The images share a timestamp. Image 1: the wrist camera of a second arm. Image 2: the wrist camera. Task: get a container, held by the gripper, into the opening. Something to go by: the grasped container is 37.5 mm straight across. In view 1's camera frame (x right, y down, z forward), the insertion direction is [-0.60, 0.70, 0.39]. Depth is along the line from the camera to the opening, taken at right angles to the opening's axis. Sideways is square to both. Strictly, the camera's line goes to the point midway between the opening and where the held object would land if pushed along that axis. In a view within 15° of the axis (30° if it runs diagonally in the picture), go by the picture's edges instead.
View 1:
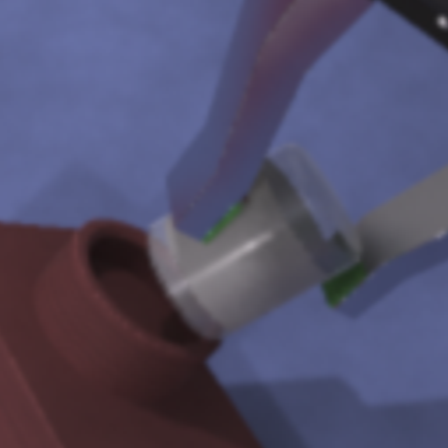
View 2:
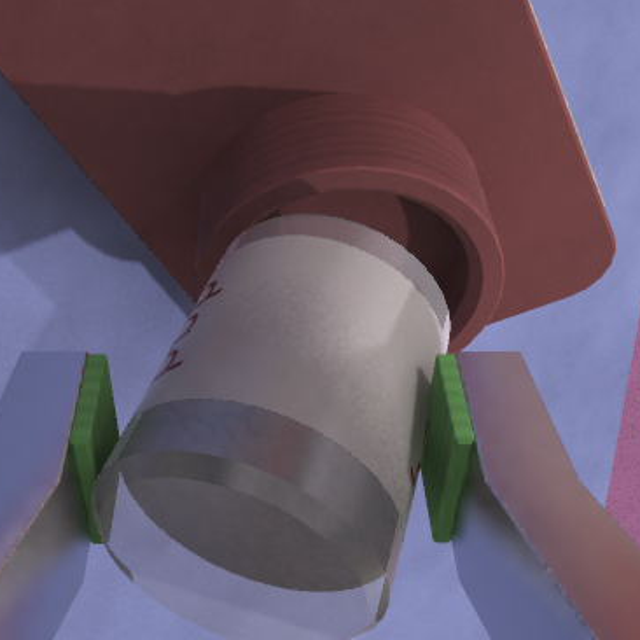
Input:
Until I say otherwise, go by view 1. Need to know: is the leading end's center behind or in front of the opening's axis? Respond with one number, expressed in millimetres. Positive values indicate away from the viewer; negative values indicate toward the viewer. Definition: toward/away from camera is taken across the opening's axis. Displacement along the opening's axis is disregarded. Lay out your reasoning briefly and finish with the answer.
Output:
View 1: leading end at (182, 284), opening at (152, 285)
View 2: leading end at (332, 302), opening at (348, 293)
Let g be the gap along the axis, d the offset away from view 1's camera, and s the offset to the right in view 1
s ≈ 6.1 mm
In view 1 it looks 5.7 mm out along the axis: 0.88 g + 0.47 d - 0.01 s = 5.7
In view 2 it looks -2.6 mm across the axis (right is positive): -0.65 d - 0.76 s = -2.6
Solving: g = 8.2 mm, d = -3.1 mm
Answer: -3.1

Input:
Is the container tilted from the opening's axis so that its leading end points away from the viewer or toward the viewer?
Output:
Toward

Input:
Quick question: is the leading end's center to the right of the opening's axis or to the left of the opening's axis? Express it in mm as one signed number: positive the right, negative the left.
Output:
+6.1

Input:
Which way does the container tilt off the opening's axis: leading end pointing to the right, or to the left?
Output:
Left

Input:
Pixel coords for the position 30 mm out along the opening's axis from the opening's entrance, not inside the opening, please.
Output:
(217, 213)

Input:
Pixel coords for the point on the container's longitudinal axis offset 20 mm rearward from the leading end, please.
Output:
(242, 249)

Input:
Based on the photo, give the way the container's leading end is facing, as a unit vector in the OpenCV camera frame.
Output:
[-0.82, 0.51, 0.25]

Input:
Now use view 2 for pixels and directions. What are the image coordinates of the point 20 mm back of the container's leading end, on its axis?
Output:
(296, 396)

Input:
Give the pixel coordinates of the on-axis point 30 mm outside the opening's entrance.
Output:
(363, 440)

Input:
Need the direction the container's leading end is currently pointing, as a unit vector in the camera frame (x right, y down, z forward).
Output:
[0.31, -0.59, 0.74]

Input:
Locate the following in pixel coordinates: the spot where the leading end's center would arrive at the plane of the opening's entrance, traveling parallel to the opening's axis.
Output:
(329, 267)

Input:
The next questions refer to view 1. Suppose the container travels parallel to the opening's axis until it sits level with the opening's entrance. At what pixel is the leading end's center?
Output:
(164, 303)
